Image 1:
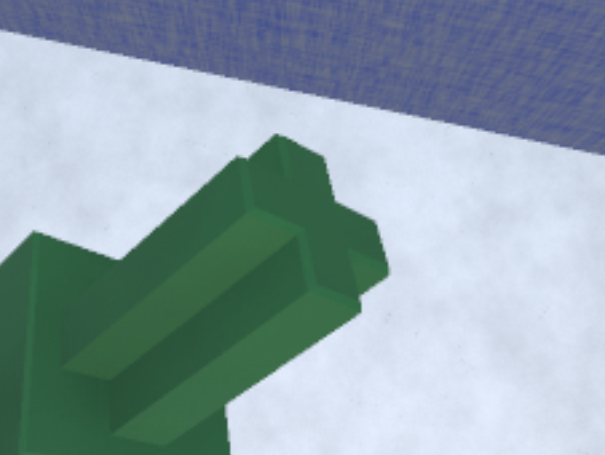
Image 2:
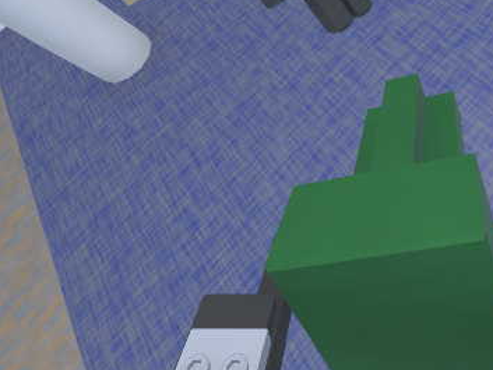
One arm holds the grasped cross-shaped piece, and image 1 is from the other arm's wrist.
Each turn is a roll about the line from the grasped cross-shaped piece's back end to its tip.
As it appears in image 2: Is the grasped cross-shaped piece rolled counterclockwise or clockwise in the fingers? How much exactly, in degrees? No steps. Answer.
16 deg counterclockwise
